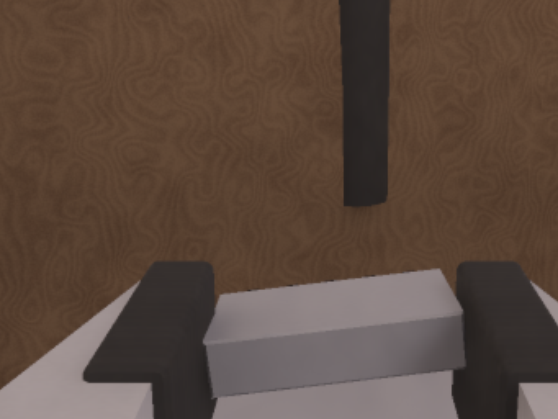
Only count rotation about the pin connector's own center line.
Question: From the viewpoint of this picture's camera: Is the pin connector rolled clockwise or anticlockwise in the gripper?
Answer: Anticlockwise
